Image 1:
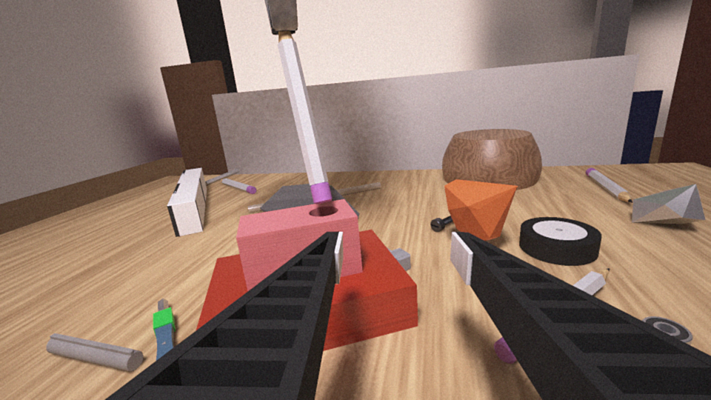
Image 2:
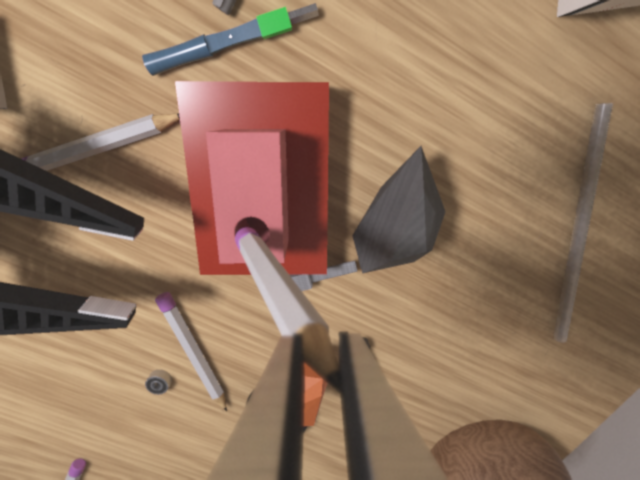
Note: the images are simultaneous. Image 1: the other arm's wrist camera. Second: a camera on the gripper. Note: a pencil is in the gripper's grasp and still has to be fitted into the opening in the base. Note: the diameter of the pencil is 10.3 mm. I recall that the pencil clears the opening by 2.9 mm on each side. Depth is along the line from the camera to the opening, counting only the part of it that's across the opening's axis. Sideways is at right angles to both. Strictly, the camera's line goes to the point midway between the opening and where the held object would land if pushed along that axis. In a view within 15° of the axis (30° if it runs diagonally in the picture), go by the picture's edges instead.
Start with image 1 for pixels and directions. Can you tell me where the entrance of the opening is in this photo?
[323, 211]

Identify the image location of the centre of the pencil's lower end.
[323, 202]

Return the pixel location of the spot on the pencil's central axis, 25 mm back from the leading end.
[313, 157]

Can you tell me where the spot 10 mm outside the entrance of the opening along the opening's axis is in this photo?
[321, 193]

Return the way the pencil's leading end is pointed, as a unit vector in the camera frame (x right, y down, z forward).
[0.22, 0.97, 0.00]

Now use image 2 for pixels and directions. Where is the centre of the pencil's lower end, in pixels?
[246, 238]

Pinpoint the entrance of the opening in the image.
[252, 233]

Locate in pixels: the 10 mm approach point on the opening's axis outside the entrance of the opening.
[248, 240]

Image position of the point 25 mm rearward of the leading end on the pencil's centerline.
[256, 254]

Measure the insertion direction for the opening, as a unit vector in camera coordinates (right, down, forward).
[-0.02, -0.34, 0.94]

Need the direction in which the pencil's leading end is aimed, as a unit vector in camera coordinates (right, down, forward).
[-0.35, -0.26, 0.90]

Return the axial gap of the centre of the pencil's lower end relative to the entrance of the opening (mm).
5.3

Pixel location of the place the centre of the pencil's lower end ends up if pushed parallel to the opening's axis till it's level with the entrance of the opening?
[248, 234]

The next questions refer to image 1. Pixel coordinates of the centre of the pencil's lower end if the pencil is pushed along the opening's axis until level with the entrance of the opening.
[324, 211]

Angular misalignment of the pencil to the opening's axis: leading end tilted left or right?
right

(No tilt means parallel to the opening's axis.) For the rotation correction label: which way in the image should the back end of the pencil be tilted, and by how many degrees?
Right, 6°

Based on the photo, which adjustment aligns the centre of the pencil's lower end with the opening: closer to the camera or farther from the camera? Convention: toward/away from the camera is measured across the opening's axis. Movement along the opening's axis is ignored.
farther

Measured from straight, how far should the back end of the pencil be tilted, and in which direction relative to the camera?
19°, toward the camera

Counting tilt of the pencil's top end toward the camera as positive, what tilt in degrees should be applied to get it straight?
19°

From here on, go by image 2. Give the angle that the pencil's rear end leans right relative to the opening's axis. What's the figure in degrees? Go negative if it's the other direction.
15

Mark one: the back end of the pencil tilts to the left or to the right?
right
